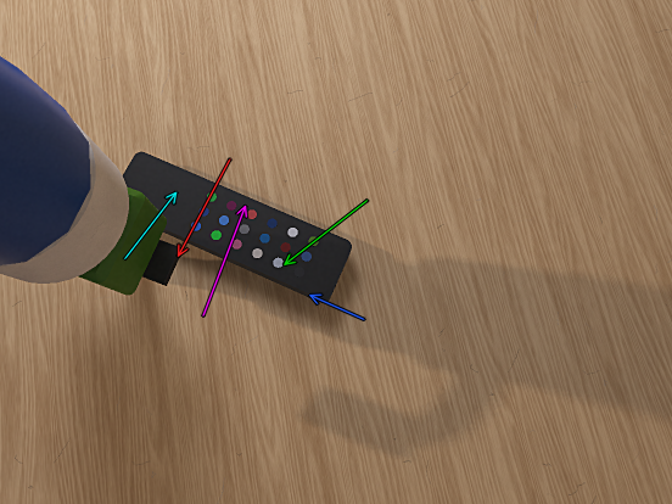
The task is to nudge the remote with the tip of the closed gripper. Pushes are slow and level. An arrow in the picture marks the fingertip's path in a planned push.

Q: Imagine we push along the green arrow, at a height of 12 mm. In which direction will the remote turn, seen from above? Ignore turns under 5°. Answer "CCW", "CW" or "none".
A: CW
